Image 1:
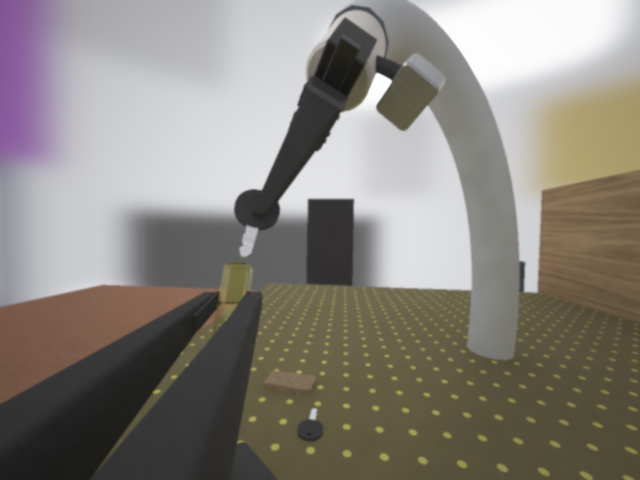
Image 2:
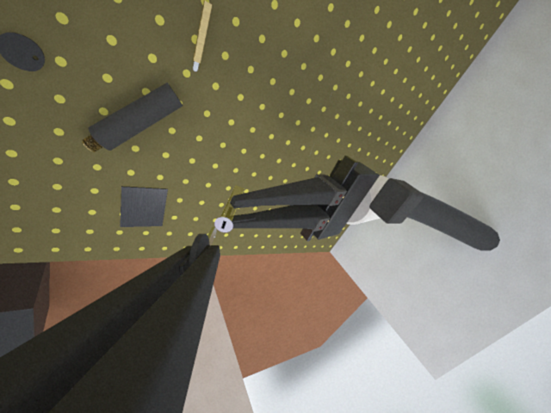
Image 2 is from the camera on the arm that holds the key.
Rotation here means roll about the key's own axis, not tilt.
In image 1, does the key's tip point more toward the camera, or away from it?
toward
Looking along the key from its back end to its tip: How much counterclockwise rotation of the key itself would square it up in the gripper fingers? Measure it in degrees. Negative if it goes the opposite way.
4
